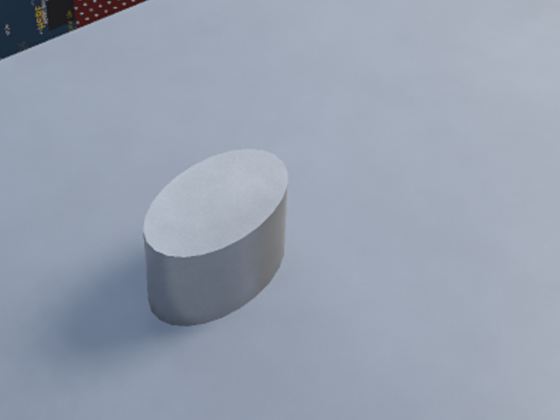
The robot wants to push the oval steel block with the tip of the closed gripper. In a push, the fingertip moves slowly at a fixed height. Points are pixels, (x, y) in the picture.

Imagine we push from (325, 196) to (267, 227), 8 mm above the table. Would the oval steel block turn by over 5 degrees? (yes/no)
no
